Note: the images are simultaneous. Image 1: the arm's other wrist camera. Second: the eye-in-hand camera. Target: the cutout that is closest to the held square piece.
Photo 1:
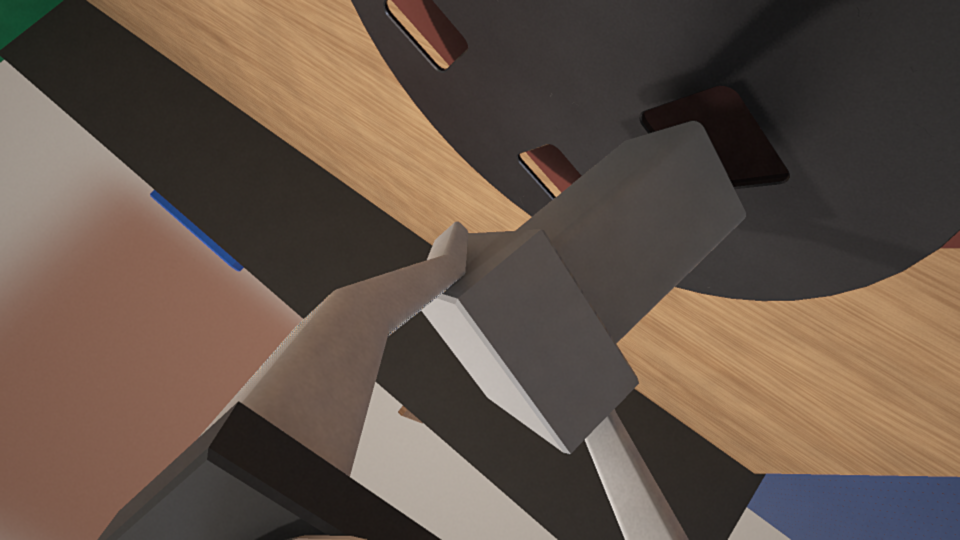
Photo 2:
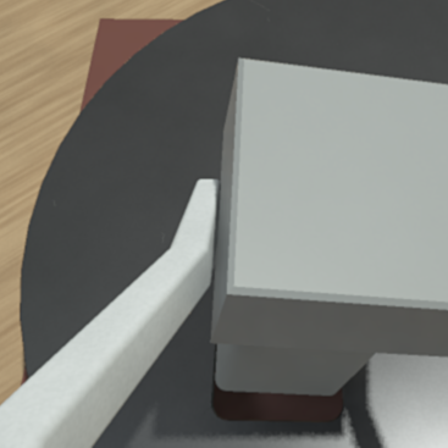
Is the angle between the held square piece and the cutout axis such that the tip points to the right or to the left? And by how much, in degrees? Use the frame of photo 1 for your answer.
Right, 10°

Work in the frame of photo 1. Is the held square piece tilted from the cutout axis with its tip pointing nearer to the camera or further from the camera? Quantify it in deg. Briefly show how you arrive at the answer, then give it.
If it were straight, the held square piece would be seen about 56° from end-on
It's seen about 51° from end-on
Its tail end leans 56 - 51 = 5° nearer to the camera, so its tip points further from the camera
Answer: Further, 5°

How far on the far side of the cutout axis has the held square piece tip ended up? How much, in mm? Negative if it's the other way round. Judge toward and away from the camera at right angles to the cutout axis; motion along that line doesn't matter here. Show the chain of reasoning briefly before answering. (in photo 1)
Photo 1: tip at (680, 178), cutout at (709, 146)
Photo 2: tip at (278, 331), cutout at (278, 353)
Let g be the gap along the axis, d the offset away from photo 1's camera, and s the offset to the right in photo 1
s ≈ -1.3 mm
In photo 1 it looks 12.7 mm out along the axis: 0.79 g + 0.62 d = 12.7
In photo 2 it looks 6.4 mm out along the axis: 0.28 g + 0.84 d - 0.46 s = 6.4
Solving: g = 14.4 mm, d = 2.1 mm
Answer: +2.1
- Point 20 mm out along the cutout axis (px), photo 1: (677, 189)
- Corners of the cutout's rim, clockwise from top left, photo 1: (635, 115), (729, 83), (793, 181), (694, 192)
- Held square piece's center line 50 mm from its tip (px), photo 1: (575, 271)
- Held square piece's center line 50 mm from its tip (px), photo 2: (317, 262)
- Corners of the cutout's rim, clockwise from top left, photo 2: (220, 293), (340, 294), (343, 420), (211, 418)
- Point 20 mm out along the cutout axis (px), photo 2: (278, 333)
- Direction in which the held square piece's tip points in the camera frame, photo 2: [-0.19, 0.53, 0.83]
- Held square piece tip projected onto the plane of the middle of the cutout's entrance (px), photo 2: (279, 346)
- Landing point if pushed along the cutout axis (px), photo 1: (703, 147)
